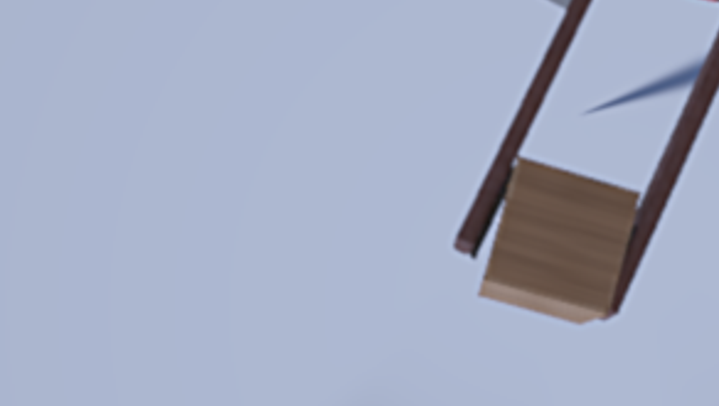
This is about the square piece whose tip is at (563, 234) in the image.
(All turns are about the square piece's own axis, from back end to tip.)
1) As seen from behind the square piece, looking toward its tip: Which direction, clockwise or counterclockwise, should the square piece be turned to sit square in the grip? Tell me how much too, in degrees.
10° counterclockwise
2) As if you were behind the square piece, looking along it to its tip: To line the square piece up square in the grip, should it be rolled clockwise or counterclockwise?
counterclockwise
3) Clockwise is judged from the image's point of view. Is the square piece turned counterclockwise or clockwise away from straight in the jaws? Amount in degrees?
10° counterclockwise
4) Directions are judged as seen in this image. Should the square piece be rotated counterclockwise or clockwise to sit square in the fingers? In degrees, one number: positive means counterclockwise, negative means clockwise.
-10
